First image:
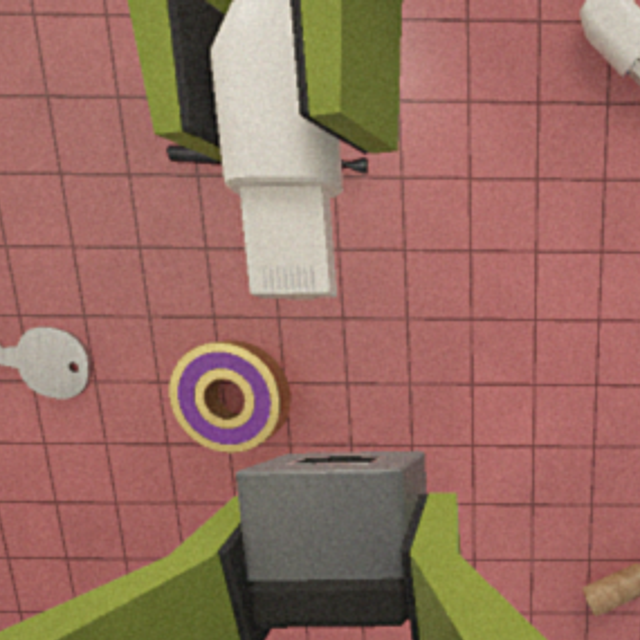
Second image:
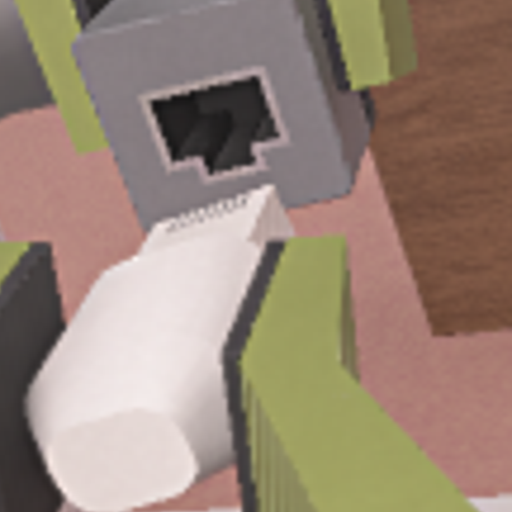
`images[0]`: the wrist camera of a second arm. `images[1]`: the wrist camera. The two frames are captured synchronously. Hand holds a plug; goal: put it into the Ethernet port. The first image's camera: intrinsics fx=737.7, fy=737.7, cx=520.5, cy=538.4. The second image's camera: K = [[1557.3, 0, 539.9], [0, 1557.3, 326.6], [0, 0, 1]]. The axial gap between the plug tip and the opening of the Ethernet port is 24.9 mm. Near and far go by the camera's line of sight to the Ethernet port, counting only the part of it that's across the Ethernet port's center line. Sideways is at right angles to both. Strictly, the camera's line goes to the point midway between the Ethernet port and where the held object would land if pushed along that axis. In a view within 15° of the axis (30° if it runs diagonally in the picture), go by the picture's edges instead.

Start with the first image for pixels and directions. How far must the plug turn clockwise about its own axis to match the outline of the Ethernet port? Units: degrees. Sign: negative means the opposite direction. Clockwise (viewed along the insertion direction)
5.6
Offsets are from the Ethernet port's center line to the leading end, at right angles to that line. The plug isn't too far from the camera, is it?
Yes, it is.
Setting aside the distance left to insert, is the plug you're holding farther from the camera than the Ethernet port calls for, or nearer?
Farther
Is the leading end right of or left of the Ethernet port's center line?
left
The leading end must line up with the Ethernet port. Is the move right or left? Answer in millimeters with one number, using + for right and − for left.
4.3
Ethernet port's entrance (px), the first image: (338, 460)
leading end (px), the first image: (295, 296)
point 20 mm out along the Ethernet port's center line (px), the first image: (327, 327)
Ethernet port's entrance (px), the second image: (214, 119)
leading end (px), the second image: (229, 235)
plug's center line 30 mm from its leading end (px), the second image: (150, 400)
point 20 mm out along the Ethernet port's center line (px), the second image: (171, 192)
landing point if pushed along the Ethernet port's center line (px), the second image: (275, 138)
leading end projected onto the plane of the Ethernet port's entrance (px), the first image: (309, 458)
